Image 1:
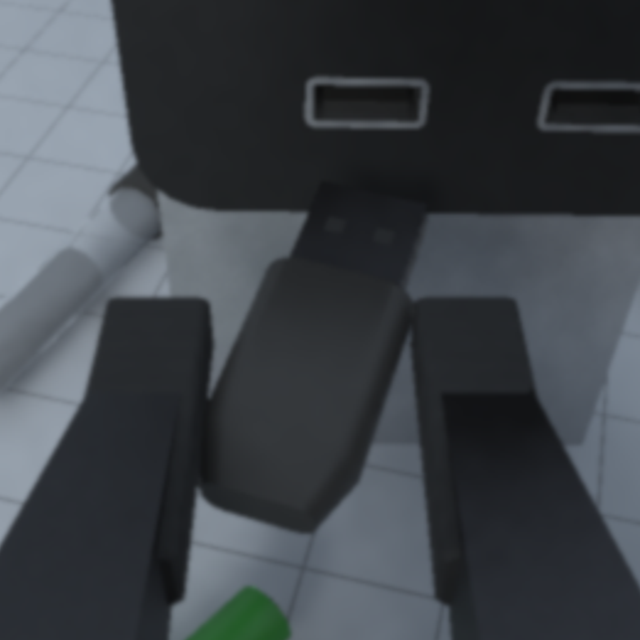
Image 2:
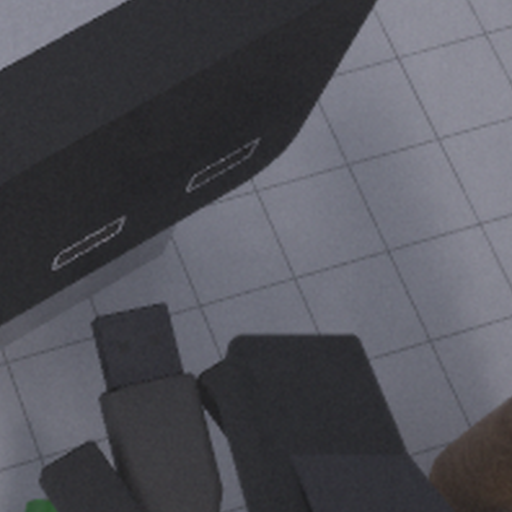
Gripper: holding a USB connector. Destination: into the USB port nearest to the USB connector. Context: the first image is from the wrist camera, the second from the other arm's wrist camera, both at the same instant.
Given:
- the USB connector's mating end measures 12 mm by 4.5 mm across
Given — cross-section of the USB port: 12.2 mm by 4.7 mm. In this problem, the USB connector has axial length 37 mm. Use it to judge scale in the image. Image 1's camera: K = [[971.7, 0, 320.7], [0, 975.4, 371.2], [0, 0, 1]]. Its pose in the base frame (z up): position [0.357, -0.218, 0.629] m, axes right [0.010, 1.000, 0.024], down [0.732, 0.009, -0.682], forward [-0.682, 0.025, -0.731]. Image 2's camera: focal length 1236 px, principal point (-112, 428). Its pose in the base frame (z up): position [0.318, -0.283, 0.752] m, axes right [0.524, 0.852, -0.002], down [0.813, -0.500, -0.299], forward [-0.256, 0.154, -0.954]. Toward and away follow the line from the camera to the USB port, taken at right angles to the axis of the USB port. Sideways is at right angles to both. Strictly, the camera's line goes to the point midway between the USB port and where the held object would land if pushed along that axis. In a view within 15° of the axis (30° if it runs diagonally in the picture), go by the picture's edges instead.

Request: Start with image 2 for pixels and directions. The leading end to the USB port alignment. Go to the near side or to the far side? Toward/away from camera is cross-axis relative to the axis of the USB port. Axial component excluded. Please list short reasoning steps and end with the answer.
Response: Image 2: leading end at (127, 311), USB port at (88, 243)
Image 1: leading end at (374, 205), USB port at (366, 103)
Let g be the gap along the axis, d the offset away from image 2's camera, and s the offset to the right in image 2
s ≈ -1.3 mm
In image 2 it looks 12.8 mm out along the axis: 0.96 g + 0.29 d = 12.8
In image 1 it looks 10.7 mm out along the axis: 0.53 g + 0.82 d - 0.21 s = 10.7
Solving: g = 11.8 mm, d = 5.1 mm
Final answer: near side
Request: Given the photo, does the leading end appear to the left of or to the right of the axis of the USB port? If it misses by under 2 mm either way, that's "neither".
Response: neither
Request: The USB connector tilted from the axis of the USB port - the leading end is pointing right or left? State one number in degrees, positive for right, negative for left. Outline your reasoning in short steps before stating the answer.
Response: Leading end at (127, 311)
30 mm back along its center line: (172, 492)
If it were straight, that would be at (237, 463)
The difference has a component of 70.4 px left
At about 6.4 px/mm, that's 70.4 / 6.4 = 11.0 mm
Its tail end leans asin(11.0 / 30) = 22° that way, so its leading end points right
Final answer: 22
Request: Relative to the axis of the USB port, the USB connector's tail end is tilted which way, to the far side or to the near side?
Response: far side
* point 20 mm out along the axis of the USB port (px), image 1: (375, 213)
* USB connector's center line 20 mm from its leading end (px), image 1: (317, 353)
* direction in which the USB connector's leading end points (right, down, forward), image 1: [0.31, -0.81, 0.49]
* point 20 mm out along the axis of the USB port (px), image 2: (160, 342)
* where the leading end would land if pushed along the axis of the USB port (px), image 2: (86, 255)
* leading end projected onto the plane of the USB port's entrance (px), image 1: (369, 142)
